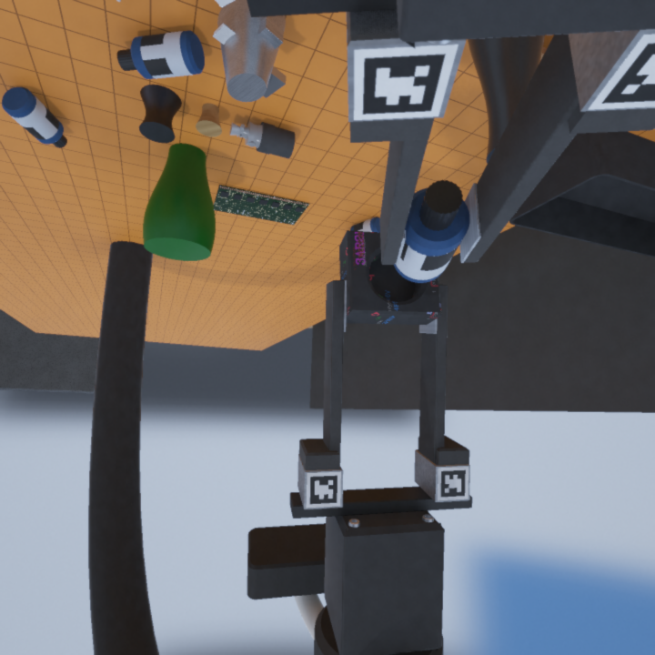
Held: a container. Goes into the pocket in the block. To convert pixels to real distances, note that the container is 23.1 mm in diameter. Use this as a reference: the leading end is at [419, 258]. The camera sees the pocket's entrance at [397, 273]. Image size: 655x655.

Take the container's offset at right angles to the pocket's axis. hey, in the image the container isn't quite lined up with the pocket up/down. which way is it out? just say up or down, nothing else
up

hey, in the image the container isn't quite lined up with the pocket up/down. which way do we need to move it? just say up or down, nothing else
down

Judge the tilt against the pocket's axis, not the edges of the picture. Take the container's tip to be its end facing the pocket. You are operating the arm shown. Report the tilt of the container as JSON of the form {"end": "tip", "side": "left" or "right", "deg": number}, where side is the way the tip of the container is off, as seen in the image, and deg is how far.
{"end": "tip", "side": "right", "deg": 13}

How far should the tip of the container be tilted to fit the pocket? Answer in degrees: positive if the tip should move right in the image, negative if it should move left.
-13°

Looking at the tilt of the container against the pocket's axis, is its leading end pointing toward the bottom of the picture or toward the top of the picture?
up

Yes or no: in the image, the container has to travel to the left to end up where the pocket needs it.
Yes

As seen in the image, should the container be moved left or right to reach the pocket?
Left

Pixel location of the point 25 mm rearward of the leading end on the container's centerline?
[429, 233]

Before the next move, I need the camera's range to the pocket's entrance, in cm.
19.6 cm

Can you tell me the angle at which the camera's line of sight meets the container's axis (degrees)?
23

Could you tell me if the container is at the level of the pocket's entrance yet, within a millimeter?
no

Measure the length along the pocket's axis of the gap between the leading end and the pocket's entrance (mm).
12.4

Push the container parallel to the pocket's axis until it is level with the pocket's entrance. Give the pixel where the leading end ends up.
[408, 269]

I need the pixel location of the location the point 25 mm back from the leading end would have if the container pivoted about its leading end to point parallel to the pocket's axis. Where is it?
[444, 232]
